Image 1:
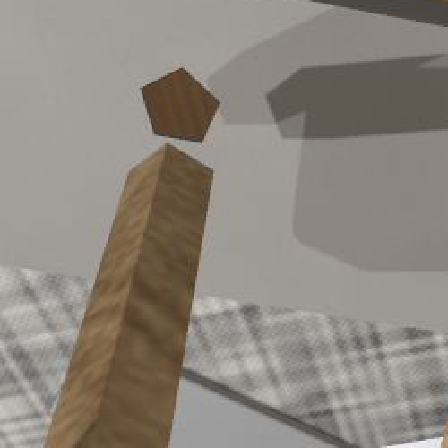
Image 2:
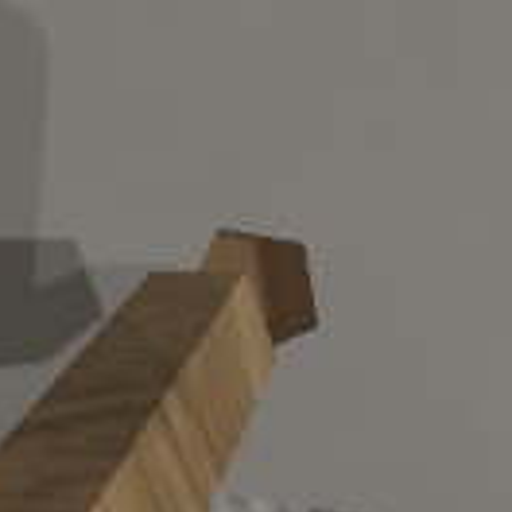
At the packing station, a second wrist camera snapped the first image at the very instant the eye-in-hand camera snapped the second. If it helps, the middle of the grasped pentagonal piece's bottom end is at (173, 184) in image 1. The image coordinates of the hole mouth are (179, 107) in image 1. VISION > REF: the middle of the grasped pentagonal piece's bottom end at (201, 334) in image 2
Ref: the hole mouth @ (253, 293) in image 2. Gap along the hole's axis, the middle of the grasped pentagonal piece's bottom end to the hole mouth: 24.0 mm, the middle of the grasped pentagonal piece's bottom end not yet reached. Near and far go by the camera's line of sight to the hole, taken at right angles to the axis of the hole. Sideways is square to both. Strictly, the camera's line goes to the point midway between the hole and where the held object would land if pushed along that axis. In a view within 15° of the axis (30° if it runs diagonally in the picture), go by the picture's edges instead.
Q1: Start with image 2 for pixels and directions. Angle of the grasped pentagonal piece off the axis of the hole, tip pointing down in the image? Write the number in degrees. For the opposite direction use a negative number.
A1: -0.5
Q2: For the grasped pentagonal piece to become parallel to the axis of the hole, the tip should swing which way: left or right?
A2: Left
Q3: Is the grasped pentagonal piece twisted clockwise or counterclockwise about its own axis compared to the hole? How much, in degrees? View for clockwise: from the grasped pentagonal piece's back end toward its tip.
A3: Counterclockwise, 10.2°
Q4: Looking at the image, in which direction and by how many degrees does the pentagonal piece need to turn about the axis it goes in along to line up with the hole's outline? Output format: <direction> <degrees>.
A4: clockwise 10.2
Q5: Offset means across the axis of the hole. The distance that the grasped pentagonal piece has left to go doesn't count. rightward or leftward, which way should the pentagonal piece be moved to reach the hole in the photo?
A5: rightward
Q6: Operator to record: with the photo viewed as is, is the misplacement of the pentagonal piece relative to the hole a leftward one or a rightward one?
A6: Leftward
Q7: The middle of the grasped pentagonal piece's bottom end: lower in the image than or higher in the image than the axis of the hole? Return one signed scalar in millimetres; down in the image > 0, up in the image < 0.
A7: -2
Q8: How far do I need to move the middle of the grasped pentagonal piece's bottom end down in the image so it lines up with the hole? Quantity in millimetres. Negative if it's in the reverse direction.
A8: +2
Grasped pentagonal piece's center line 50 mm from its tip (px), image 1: (125, 392)
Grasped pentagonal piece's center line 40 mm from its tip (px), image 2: (103, 485)
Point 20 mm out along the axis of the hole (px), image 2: (233, 342)
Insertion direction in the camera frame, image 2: [-0.02, -0.35, 0.94]
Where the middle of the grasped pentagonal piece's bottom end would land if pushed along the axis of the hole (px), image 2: (230, 276)
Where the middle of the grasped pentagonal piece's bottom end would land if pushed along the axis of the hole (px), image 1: (194, 117)
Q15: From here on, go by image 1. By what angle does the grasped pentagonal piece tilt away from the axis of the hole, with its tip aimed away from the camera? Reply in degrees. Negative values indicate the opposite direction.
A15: +1.4
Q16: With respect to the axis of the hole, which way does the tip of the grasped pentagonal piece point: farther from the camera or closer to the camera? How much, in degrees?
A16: Farther, 1.4°
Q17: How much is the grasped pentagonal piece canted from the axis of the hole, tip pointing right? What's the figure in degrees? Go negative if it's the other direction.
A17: -2.1
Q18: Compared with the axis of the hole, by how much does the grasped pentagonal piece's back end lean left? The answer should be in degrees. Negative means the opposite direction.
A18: -2.1
